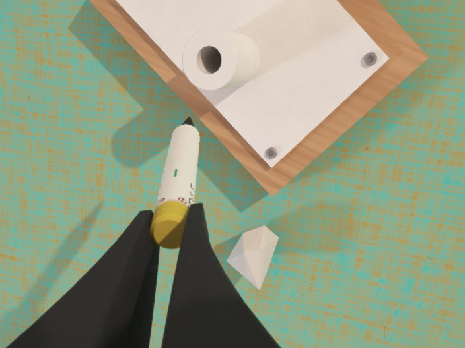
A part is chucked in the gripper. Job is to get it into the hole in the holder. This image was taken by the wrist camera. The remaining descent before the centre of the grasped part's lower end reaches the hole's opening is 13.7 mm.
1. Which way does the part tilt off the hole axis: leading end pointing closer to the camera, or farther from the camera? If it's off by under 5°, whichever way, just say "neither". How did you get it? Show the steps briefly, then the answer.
Leading end at (189, 117)
50 mm back along its center line: (180, 169)
If it were straight, that would be at (131, 135)
The difference has a component of 38.0 px closer to the camera
At about 2.95 px/mm, that's 38.0 / 2.95 = 12.9 mm
Its rear end leans asin(12.9 / 50) = 15° that way, so its leading end points farther from the camera
So: farther

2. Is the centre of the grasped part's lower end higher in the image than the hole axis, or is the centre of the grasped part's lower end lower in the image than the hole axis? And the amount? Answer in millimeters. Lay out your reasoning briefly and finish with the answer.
Leading end at (189, 117), hole at (208, 60)
Gap along the axis ≈ 13.7 mm
Pushed straight in, it lands at (200, 114)
Its miss has a component of 51.7 px down in the image
Scale that way ≈ 2.56 px/mm
Offset = 51.7 / 2.56 = 20.2 mm
So: 20.2 mm lower

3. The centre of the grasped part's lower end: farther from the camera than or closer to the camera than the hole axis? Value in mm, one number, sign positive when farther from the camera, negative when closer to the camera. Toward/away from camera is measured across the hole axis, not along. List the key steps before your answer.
Leading end at (189, 117), hole at (208, 60)
Gap along the axis ≈ 13.7 mm
Pushed straight in, it lands at (200, 114)
Its miss has a component of 16.0 px farther from the camera
Scale that way ≈ 2.3 px/mm
Offset = 16.0 / 2.3 = 7.0 mm
So: 7.0

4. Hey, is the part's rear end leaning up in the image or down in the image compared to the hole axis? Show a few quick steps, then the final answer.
Leading end at (189, 117)
50 mm back along its center line: (180, 169)
If it were straight, that would be at (131, 135)
The difference has a component of 40.5 px down in the image
At about 3.32 px/mm, that's 40.5 / 3.32 = 12.2 mm
Its rear end leans asin(12.2 / 50) = 14° that way, so its leading end points up in the image
So: down

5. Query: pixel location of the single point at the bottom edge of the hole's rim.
(210, 74)

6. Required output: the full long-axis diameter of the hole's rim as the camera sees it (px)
28

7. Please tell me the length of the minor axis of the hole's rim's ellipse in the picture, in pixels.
25
